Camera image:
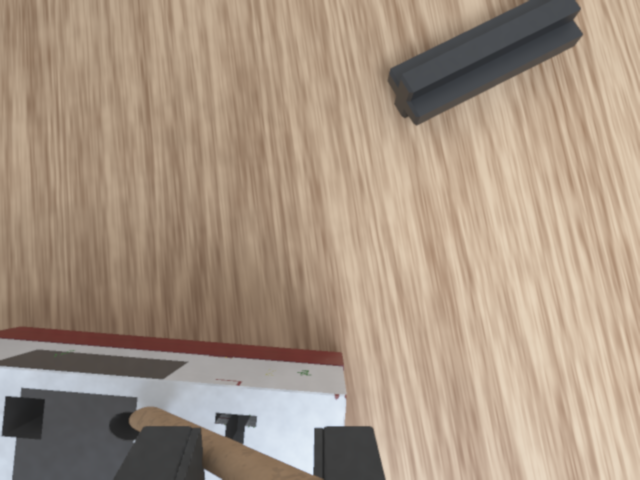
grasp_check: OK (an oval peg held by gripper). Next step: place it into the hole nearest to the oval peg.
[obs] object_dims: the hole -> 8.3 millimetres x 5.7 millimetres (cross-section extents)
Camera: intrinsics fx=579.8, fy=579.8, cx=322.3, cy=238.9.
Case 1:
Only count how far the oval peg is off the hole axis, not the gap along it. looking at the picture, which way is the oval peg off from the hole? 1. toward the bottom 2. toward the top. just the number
2

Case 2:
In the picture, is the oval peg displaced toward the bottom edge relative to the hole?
No

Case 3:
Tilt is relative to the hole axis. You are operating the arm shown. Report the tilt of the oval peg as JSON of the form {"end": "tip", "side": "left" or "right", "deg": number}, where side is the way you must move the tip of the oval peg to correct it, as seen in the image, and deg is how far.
{"end": "tip", "side": "right", "deg": 35}

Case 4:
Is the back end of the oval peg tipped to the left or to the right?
right

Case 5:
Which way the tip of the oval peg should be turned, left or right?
It should be turned to the right.

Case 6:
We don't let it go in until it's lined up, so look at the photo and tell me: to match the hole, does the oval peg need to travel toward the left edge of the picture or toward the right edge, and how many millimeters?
Toward the left edge, 5.0 mm

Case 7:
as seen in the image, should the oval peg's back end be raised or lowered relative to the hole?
it should be lowered.

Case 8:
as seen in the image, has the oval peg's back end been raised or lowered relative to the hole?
it's been raised.

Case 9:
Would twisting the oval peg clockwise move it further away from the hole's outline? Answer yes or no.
No

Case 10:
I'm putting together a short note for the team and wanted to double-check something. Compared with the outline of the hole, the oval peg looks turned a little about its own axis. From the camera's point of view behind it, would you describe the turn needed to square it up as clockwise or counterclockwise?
Clockwise

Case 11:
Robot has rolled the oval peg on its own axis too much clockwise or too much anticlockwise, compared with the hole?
anticlockwise
